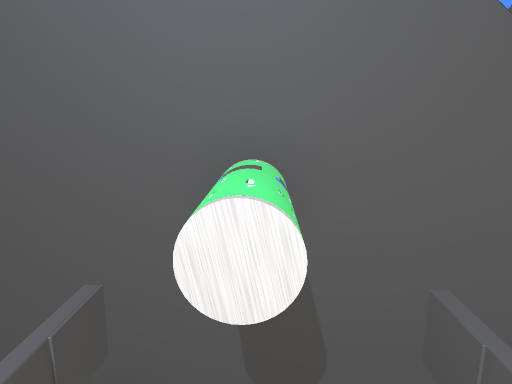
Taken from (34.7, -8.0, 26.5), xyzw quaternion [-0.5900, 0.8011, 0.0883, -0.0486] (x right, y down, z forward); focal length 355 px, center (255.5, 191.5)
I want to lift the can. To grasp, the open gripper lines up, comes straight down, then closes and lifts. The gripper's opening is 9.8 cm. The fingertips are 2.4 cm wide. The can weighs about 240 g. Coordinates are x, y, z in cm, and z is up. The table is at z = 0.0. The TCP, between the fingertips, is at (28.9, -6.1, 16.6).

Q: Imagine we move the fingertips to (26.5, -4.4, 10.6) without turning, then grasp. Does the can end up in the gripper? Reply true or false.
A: false

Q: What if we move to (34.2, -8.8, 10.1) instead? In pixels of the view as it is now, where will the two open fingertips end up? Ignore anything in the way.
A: (177, 123) and (395, 124)

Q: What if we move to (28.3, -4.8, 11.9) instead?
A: (128, 281) and (350, 284)

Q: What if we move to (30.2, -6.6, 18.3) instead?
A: (75, 305) and (465, 312)

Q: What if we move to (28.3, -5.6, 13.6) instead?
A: (132, 295) and (381, 299)

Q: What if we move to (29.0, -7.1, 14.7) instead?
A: (153, 279) and (429, 283)

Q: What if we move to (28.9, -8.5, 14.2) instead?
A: (193, 268) and (462, 272)
